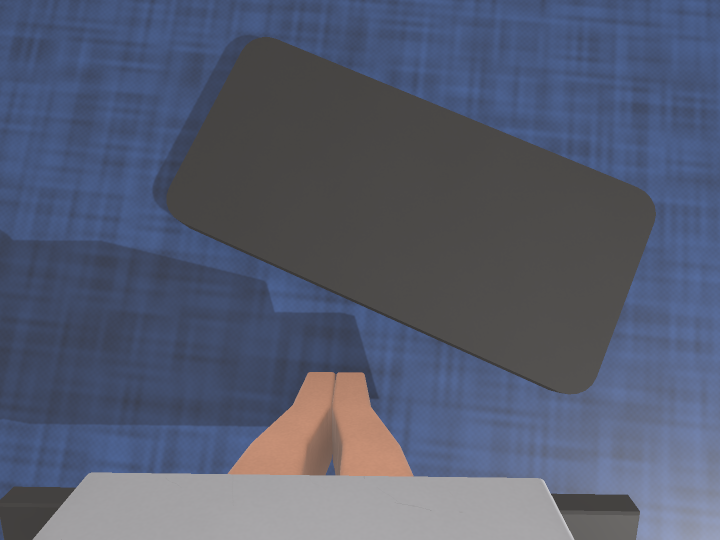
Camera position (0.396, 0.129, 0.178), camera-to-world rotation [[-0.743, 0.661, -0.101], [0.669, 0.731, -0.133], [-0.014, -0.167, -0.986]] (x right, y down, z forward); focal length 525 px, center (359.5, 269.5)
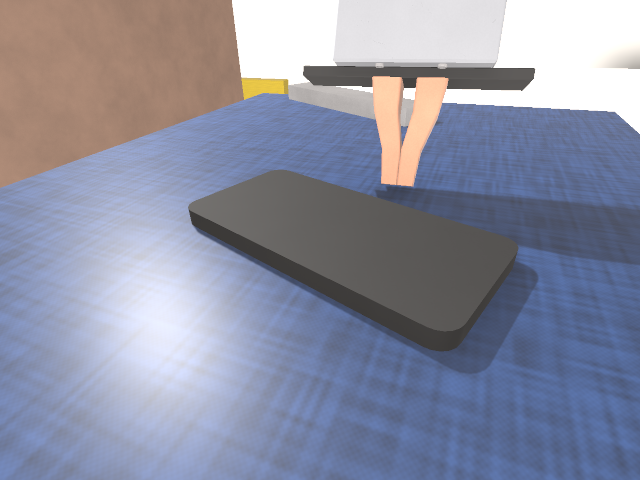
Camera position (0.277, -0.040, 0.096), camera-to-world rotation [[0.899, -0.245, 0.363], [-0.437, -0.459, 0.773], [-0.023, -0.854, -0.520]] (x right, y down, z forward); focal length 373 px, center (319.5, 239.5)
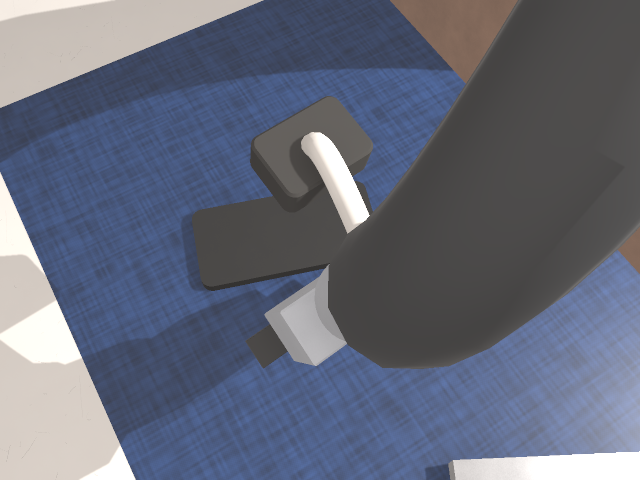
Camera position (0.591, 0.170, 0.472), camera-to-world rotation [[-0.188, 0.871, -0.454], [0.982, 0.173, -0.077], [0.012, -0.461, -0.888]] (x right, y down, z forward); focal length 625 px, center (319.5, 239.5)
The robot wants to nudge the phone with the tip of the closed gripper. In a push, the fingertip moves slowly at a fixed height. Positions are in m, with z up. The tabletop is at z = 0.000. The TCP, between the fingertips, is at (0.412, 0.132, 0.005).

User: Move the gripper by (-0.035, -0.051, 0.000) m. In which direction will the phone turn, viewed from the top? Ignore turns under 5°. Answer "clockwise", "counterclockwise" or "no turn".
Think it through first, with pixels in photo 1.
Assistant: The push goes from (336, 399) to (314, 215).
In photo 1, it goes mostly up.
The center of mass is at (407, 208).
The push's line passes left of the center of mass.
Pushing up, left of the center of mass, turns it clockwise.
Answer: clockwise
